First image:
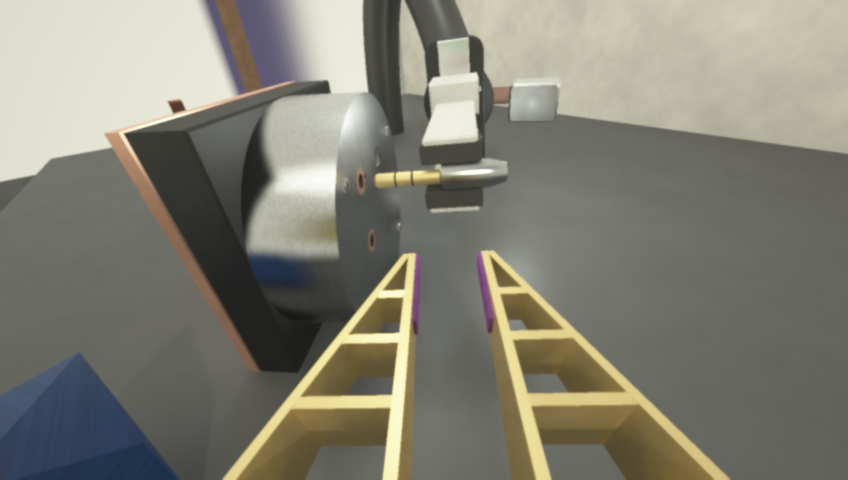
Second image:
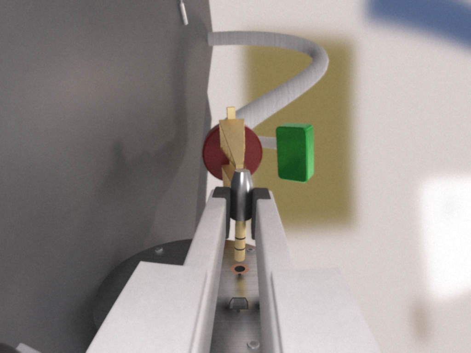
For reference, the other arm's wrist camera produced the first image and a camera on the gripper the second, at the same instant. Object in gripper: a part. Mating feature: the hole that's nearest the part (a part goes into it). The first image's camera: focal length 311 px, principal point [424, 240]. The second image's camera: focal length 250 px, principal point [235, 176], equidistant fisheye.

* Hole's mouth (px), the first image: [361, 181]
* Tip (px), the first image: [376, 181]
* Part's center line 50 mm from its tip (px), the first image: [489, 173]
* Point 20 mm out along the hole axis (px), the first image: [404, 180]
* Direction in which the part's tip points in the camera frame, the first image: [-0.99, 0.04, 0.15]
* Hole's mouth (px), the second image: [239, 268]
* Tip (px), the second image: [239, 259]
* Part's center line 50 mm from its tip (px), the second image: [241, 183]
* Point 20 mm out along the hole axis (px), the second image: [238, 242]
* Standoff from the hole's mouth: 7.1 mm
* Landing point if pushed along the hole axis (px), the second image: [239, 268]
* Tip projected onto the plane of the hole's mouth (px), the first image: [360, 181]
